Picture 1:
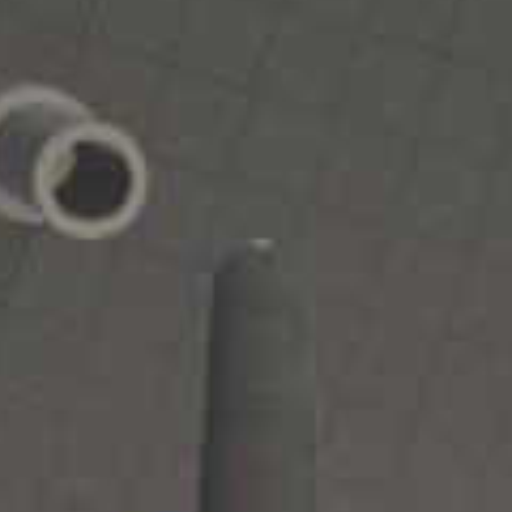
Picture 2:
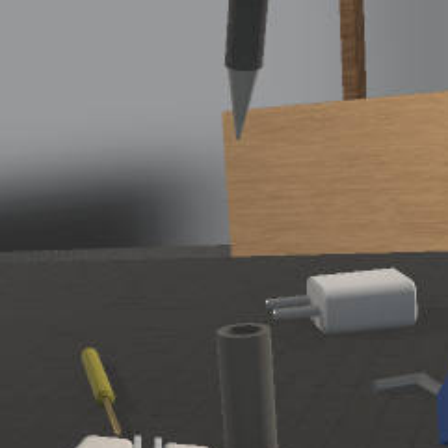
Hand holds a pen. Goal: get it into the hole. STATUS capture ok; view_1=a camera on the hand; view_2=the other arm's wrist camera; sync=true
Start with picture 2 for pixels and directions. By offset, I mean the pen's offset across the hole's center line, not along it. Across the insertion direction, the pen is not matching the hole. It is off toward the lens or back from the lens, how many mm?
Back from the lens, 7 mm.
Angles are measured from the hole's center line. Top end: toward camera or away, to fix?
away
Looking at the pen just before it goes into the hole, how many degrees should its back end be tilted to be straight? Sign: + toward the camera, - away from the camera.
-16°
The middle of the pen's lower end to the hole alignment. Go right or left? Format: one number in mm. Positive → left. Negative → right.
+2
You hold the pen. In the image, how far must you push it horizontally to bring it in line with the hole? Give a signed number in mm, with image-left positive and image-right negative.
+2 mm
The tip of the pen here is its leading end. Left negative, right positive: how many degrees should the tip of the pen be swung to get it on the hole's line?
8°
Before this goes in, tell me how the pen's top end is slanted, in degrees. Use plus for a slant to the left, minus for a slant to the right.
-8°
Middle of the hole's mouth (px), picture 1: (91, 180)
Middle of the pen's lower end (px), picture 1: (260, 243)
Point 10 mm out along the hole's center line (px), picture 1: (110, 189)
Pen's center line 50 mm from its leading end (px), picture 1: (260, 419)
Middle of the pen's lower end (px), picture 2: (238, 139)
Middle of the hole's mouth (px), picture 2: (243, 330)
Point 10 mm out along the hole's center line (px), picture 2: (240, 288)
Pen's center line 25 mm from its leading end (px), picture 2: (246, 27)
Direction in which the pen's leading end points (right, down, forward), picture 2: [0.00, 0.85, 0.52]
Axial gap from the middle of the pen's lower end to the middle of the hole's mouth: 43 mm
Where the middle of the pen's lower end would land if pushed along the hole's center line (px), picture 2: (250, 322)
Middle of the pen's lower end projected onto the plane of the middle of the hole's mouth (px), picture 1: (153, 195)
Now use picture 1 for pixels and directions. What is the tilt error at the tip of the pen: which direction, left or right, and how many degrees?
Right, 15°
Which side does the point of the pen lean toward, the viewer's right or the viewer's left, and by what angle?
The viewer's right, 15°
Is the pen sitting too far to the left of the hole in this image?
No
